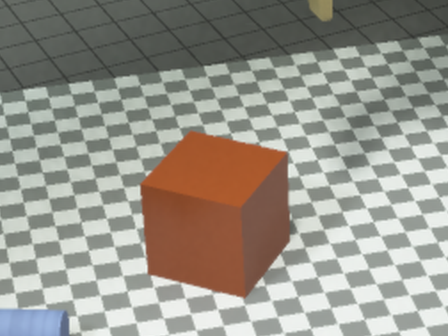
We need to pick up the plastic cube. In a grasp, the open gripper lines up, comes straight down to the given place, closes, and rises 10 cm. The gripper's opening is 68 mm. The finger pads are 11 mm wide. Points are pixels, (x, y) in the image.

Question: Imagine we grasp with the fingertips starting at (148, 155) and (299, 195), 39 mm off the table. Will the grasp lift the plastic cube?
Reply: Yes.
